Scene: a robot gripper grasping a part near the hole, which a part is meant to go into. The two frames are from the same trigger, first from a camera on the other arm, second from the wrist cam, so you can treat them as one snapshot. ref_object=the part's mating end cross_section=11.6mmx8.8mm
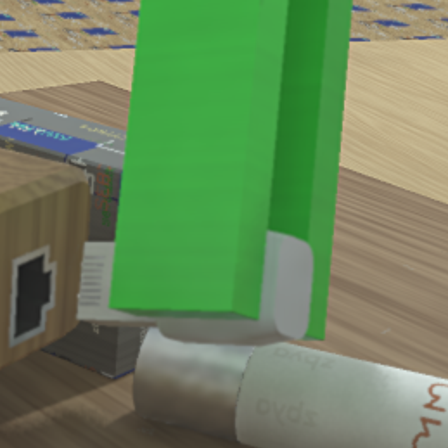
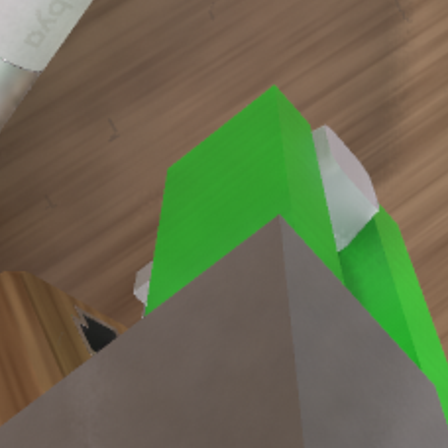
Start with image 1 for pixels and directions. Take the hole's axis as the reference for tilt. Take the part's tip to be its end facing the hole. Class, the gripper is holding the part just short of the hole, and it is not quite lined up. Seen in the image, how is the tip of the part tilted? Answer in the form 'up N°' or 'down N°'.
down 13°

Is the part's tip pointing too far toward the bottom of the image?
Yes

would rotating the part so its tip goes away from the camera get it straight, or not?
no

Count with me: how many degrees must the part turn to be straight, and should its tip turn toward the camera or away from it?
6 degrees, toward the camera.

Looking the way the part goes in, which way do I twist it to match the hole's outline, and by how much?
Counterclockwise, 25°

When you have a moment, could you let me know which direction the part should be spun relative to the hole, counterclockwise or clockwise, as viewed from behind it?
Counterclockwise

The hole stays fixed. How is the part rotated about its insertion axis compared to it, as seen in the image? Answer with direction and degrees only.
clockwise 25 degrees

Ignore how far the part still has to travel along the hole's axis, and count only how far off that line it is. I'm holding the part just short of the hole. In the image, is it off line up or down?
up

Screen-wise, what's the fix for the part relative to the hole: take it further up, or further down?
Take it further down on the screen.
